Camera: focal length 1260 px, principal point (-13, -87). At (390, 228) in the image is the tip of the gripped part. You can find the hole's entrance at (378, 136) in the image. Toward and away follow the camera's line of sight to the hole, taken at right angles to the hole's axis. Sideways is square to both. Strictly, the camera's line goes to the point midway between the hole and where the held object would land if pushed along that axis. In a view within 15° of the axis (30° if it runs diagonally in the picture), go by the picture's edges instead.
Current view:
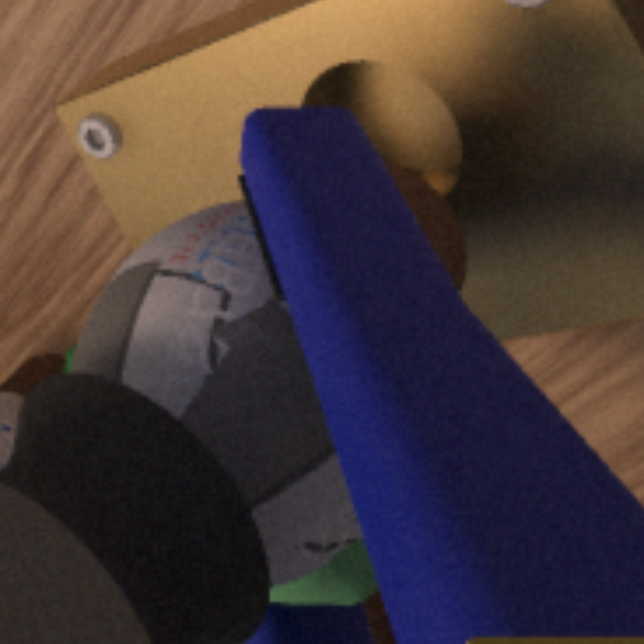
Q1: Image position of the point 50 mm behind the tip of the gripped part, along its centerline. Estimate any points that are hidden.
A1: (95, 553)

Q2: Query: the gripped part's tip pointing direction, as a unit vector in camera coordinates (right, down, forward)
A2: [0.65, -0.29, 0.70]

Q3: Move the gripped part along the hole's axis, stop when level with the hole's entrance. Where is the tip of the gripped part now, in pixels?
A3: (417, 192)

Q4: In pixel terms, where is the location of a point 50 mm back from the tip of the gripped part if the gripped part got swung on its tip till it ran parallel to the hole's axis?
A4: (135, 575)

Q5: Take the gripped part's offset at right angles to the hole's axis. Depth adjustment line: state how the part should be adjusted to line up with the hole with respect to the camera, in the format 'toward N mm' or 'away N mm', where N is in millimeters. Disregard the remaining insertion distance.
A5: toward 3 mm

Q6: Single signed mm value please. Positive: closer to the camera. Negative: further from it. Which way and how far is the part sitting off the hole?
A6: -3

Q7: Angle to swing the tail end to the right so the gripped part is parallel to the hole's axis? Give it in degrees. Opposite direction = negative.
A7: +3

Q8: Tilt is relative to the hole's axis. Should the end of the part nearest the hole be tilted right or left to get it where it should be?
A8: left

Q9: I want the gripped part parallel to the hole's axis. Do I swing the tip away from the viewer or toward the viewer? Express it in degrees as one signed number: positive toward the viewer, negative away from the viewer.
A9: -2

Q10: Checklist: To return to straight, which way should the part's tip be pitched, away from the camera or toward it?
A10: The tip should be pitched 2° away from the camera.

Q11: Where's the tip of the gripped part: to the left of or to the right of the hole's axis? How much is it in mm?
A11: Right, 6 mm

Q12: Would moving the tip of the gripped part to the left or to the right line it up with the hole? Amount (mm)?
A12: Left, 6 mm
